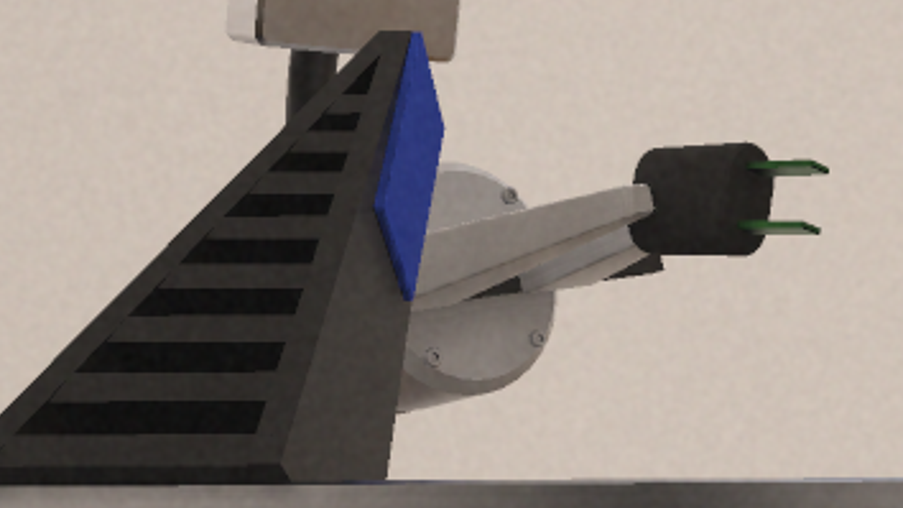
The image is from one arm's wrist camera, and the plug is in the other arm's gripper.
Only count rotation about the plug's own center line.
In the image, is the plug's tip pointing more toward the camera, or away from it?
Toward

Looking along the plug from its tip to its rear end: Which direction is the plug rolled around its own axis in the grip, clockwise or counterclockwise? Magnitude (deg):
18° clockwise
